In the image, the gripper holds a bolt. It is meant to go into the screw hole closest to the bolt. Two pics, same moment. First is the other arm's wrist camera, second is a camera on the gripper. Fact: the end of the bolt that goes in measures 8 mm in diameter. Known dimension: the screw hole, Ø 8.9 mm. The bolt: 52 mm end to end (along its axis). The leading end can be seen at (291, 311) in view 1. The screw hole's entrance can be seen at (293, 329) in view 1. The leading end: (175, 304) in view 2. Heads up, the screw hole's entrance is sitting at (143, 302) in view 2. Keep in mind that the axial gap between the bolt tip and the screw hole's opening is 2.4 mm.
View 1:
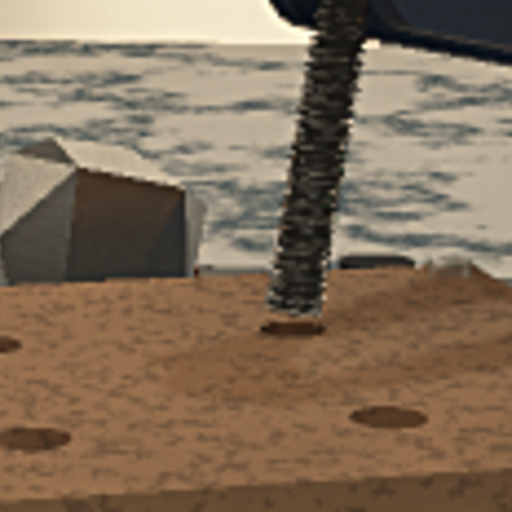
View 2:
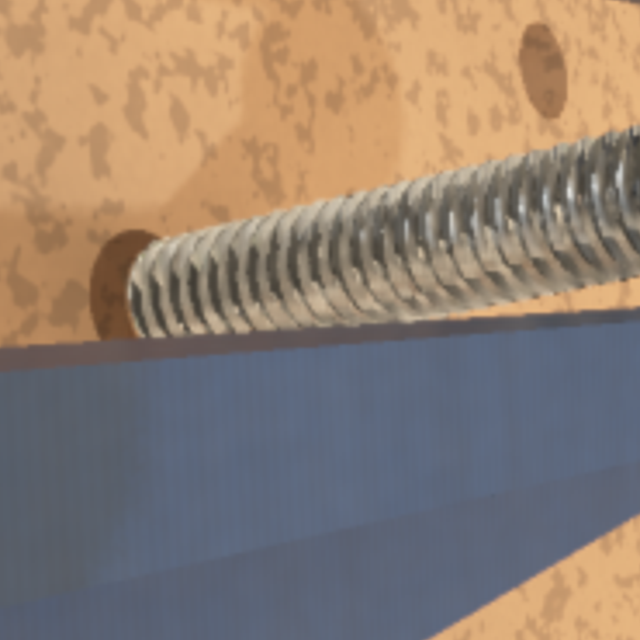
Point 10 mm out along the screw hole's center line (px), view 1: (294, 255)
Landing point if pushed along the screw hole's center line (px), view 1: (291, 328)
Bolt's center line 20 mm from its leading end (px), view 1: (317, 161)
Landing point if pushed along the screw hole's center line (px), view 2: (143, 307)
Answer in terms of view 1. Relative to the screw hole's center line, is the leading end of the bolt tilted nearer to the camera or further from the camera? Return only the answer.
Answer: Nearer
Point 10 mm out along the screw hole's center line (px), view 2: (281, 285)
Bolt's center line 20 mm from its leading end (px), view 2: (434, 246)
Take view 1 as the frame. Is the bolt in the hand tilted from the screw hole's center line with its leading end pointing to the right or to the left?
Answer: Left
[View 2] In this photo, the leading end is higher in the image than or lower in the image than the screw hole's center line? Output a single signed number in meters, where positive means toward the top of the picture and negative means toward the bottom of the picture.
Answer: 0.000
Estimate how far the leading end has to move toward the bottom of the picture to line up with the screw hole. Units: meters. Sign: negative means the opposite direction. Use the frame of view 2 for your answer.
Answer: 0.000
